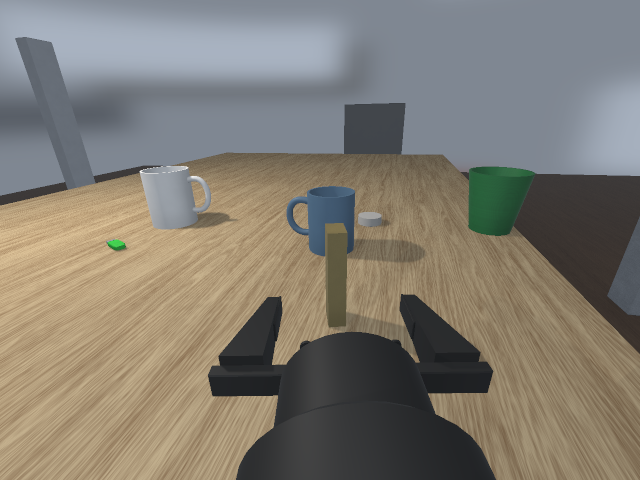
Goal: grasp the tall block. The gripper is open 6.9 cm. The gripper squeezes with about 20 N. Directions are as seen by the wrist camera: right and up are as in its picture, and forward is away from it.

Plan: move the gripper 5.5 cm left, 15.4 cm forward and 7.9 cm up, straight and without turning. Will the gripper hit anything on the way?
Yes
